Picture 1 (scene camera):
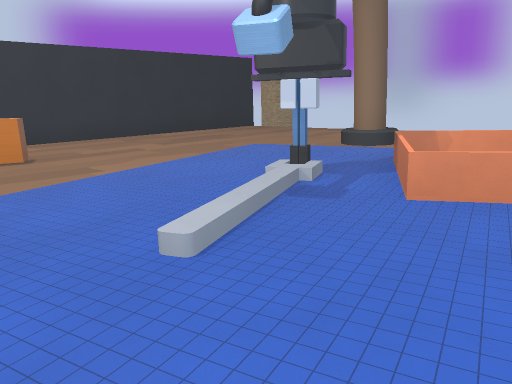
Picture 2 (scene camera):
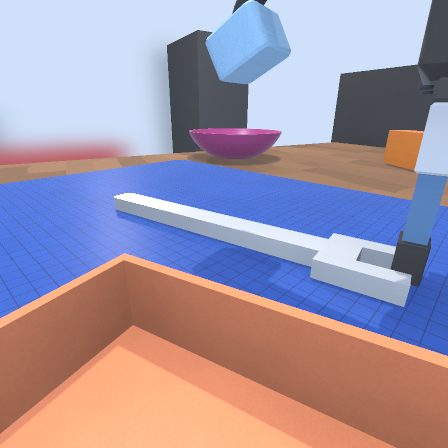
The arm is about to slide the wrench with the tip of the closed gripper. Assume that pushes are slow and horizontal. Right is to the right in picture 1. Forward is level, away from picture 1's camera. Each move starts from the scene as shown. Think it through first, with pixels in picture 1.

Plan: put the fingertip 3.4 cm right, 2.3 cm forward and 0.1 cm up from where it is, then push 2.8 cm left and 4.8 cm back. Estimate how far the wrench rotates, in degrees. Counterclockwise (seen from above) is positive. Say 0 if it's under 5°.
Center of mass: (264, 187)
Path: (330, 161) to (309, 169)
The line of the push goes through the center of mass.
That leaves almost no lever to turn it.
Answer: 0

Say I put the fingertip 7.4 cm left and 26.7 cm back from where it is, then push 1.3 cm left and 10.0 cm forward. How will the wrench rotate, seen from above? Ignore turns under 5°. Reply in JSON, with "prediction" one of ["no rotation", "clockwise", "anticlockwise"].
Center of mass: (264, 187)
Path: (168, 294) to (181, 215)
Looking along the push, its line passes 5.9 cm left of the center of mass.
Pushing on the left turns it clockwise.
Answer: {"prediction": "clockwise"}

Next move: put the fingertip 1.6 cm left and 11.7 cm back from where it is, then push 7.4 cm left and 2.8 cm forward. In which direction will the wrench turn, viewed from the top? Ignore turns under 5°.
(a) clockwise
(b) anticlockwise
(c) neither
Center of mass: (264, 187)
Path: (294, 193) to (195, 188)
Looking along the push, its line passes 1.1 cm left of the center of mass.
Pushing on the left turns it clockwise.
Answer: a

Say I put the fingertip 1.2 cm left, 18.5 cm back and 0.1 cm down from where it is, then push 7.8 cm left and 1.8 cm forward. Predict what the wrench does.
Center of mass: (264, 187)
Path: (313, 222) to (176, 217)
Looking along the push, its line passes 8.0 cm left of the center of mass.
Pushing on the left turns it clockwise.
Answer: It slides, and turns clockwise by about 15° (seen from above).

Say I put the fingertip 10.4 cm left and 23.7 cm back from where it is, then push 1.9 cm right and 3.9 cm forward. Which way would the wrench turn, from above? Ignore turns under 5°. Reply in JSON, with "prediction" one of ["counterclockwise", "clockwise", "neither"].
Center of mass: (264, 187)
Path: (109, 265) to (174, 233)
The line of the push goes through the center of mass.
That leaves almost no lever to turn it.
Answer: {"prediction": "neither"}
